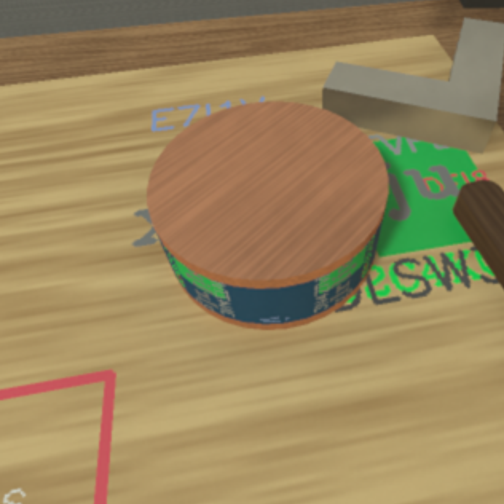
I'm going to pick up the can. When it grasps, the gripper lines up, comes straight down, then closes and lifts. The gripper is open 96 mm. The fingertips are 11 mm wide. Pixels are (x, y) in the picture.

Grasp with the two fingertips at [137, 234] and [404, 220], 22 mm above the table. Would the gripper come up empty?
No.
